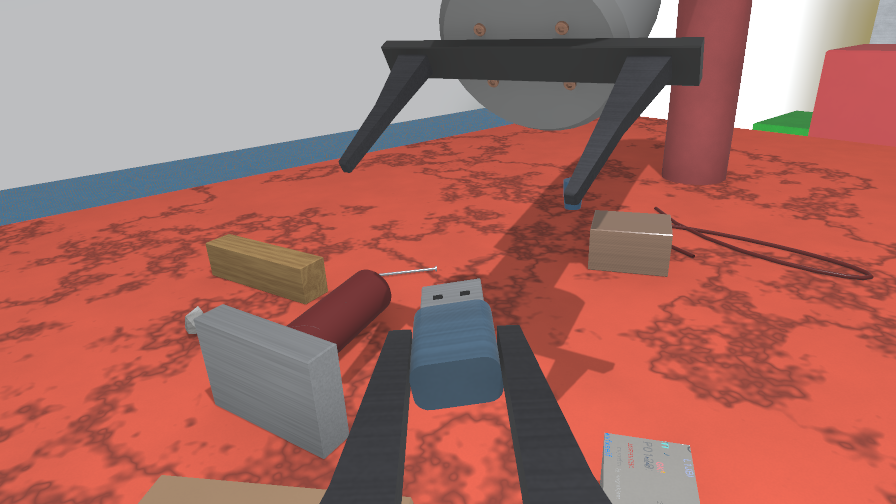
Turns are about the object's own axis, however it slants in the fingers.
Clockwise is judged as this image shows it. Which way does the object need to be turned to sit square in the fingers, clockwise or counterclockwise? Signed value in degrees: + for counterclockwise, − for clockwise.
-6.7
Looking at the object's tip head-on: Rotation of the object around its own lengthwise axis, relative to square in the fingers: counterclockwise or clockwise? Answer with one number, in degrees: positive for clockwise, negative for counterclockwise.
6.7
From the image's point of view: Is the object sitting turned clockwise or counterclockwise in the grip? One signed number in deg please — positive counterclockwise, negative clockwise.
6.7
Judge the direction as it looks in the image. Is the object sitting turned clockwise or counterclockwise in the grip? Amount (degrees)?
6.7° counterclockwise
